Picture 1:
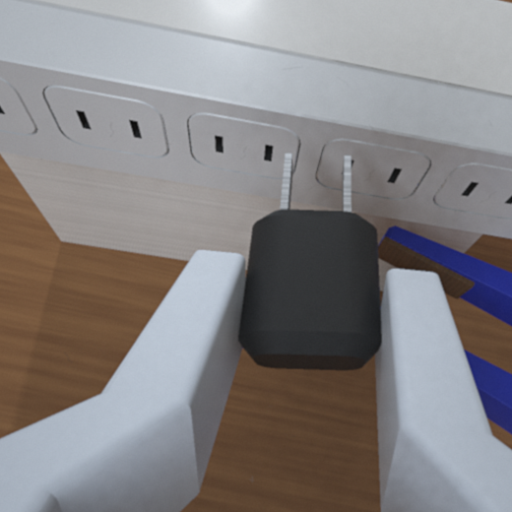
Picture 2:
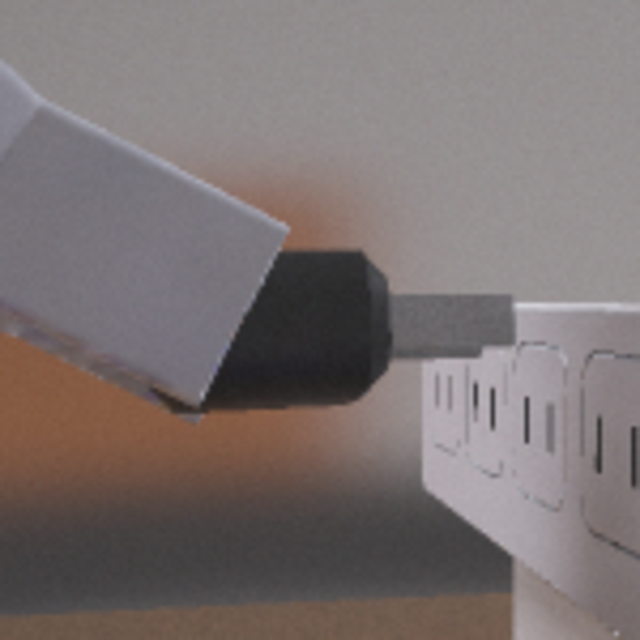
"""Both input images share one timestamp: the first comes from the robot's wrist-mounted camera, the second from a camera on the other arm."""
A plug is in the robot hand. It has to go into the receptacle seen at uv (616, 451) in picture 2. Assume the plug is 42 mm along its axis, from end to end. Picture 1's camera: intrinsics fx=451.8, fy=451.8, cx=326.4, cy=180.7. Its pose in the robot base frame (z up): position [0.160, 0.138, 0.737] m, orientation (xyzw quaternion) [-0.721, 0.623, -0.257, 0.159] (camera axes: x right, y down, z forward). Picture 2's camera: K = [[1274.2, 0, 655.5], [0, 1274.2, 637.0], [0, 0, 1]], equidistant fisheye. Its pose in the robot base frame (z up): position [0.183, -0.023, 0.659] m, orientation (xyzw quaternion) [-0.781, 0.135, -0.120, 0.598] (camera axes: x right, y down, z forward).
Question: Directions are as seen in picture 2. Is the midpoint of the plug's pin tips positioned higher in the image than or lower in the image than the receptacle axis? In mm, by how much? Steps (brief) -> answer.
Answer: Leading end at (498, 327), receptacle at (616, 451)
Gap along the axis ≈ 10.4 mm
Pushed straight in, it lands at (578, 327)
Its miss has a component of 123.4 px up in the image
Scale that way ≈ 8.25 px/mm
Offset = 123.4 / 8.25 = 15.0 mm
Answer: 15.0 mm higher

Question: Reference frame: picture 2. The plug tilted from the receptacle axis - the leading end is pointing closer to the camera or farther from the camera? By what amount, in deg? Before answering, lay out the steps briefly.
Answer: If it were straight, the plug would be seen about 76° from end-on
It's seen about 72° from end-on
Its rear end leans 76 - 72 = 4° closer to the camera, so its leading end points farther from the camera
Answer: 4 deg farther

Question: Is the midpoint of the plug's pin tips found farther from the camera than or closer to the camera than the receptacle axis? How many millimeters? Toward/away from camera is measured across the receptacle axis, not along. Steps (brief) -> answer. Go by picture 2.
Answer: Picture 2: leading end at (498, 327), receptacle at (616, 451)
Picture 1: leading end at (317, 161), receptacle at (371, 171)
Let g be the gap along the axis, d the offset away from picture 2's camera, and s the offset downward in picture 2
s ≈ -15.0 mm
In picture 2 it looks 14.3 mm out along the axis: 0.95 g + 0.33 d + 0.02 s = 14.3
In picture 1 it looks -11.9 mm across the axis (right is positive): -0.99 d - 0.16 s = -11.9
Solving: g = 10.4 mm, d = 14.4 mm
Answer: 14.4 mm farther

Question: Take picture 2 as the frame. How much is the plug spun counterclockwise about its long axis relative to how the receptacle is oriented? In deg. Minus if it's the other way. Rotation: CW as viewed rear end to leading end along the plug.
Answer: 8

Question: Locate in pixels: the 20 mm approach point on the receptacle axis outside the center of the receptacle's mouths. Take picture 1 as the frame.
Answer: (368, 239)

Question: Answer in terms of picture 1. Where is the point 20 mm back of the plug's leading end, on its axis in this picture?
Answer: (314, 243)

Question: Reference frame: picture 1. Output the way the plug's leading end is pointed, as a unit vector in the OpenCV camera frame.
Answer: [0.02, -0.83, 0.55]

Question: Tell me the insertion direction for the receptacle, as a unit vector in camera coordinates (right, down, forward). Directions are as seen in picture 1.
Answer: [0.09, -0.82, 0.57]

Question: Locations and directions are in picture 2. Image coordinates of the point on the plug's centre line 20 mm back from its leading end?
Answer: (338, 330)

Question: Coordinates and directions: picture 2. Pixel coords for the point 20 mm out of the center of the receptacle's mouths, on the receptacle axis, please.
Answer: (446, 455)

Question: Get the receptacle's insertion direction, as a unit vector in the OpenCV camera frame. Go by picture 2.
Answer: [0.93, -0.07, 0.35]

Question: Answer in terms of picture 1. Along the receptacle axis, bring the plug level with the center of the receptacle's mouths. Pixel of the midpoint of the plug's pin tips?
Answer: (322, 126)
